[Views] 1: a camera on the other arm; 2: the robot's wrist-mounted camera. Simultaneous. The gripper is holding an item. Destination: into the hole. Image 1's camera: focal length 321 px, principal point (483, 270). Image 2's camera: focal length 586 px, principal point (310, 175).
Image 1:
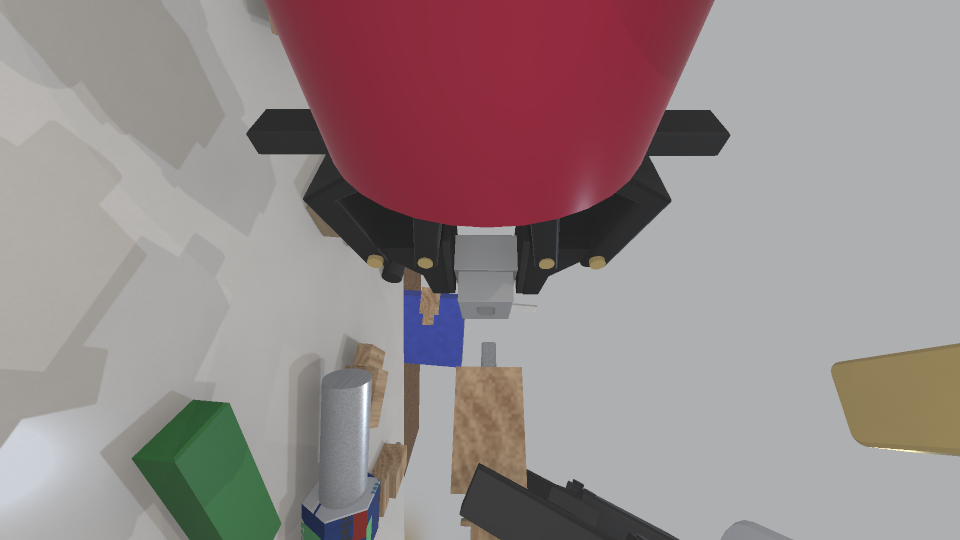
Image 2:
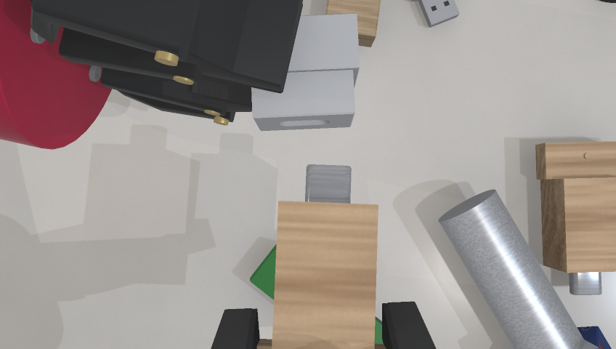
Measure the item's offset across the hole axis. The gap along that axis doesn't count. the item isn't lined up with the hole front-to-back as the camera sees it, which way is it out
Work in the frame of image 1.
back, away from the camera
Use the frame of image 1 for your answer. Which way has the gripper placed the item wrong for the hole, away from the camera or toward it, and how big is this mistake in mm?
Away from the camera, 6 mm.
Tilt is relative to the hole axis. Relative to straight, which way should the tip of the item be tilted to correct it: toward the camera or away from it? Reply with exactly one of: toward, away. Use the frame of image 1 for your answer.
toward
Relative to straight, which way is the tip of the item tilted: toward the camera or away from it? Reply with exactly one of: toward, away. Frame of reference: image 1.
away
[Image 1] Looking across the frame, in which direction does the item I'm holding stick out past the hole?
To the right.
